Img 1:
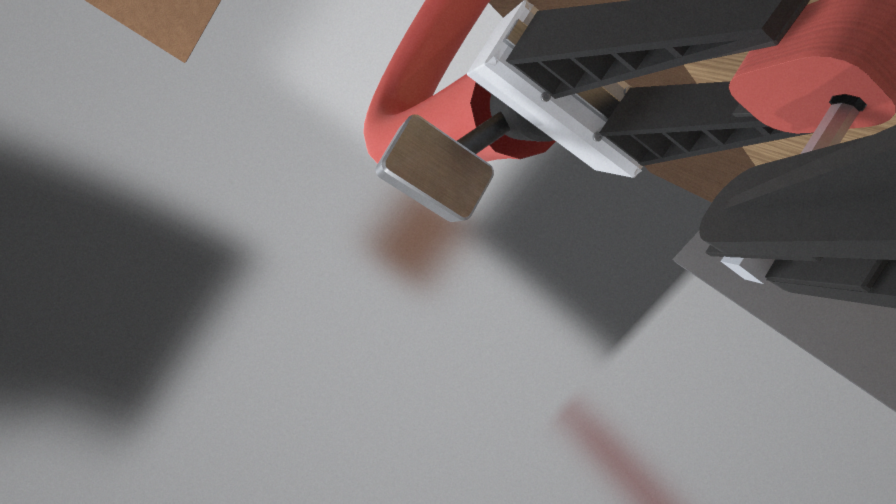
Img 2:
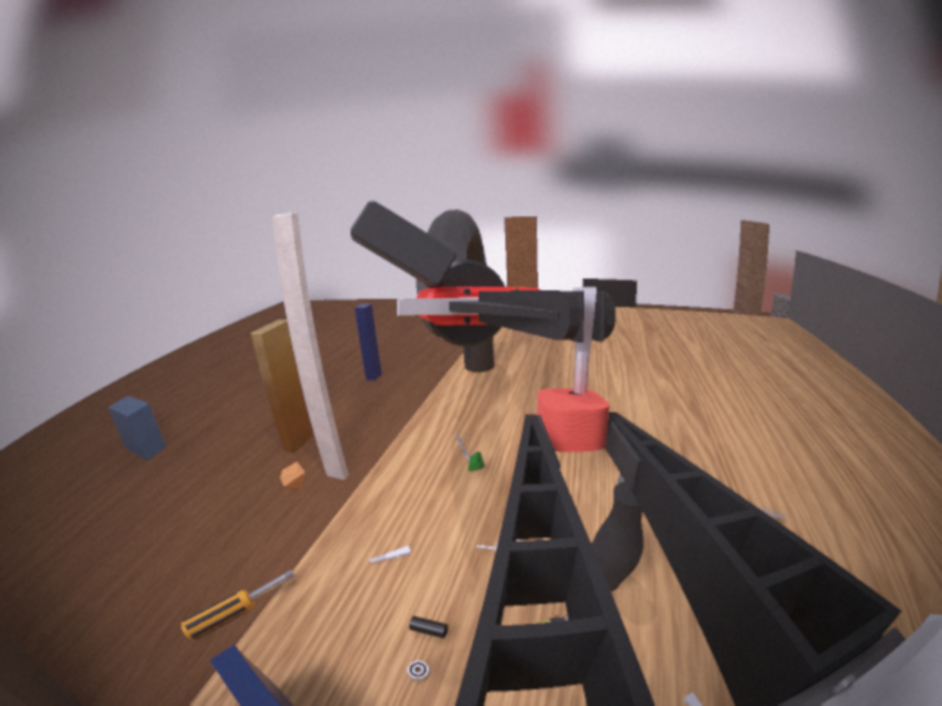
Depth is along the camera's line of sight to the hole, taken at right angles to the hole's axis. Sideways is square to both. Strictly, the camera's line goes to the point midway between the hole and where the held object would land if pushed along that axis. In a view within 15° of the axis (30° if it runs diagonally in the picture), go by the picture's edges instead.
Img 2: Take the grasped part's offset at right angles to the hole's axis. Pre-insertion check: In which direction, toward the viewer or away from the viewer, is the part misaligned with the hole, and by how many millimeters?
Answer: Toward the viewer, 1 mm

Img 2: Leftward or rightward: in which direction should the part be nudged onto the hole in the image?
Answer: Leftward

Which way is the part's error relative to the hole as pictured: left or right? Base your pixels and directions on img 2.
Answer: Right
